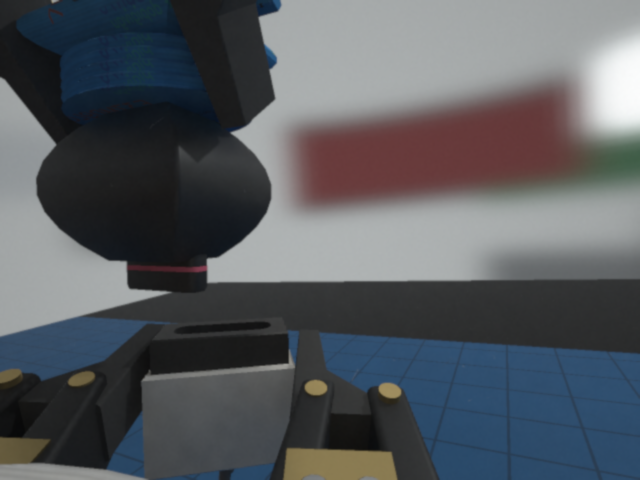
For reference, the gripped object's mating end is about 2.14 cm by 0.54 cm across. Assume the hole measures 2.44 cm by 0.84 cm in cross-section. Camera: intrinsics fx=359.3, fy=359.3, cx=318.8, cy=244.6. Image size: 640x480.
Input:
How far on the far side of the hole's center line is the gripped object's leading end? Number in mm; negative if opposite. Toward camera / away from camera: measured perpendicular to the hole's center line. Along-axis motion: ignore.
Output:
-6.0
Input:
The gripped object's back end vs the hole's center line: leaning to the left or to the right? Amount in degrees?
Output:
0.0°
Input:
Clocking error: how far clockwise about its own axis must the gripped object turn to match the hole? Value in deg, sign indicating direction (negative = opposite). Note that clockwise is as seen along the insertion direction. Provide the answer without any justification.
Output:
-34.0
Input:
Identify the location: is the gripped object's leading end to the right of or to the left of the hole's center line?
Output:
left
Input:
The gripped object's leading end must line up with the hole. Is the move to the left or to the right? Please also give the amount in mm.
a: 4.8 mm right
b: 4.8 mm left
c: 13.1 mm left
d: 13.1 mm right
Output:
d
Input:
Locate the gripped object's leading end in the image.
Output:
(166, 289)
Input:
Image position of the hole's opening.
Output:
(223, 327)
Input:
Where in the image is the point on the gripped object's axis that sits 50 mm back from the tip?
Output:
(160, 70)
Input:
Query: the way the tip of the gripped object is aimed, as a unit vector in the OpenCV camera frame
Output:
[0.01, 1.00, 0.04]
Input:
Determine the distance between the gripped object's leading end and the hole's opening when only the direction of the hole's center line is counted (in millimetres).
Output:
11.7 mm
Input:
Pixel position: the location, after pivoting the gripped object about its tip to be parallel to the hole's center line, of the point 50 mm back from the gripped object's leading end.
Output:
(160, 70)
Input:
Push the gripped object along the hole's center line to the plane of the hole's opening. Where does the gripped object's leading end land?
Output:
(167, 339)
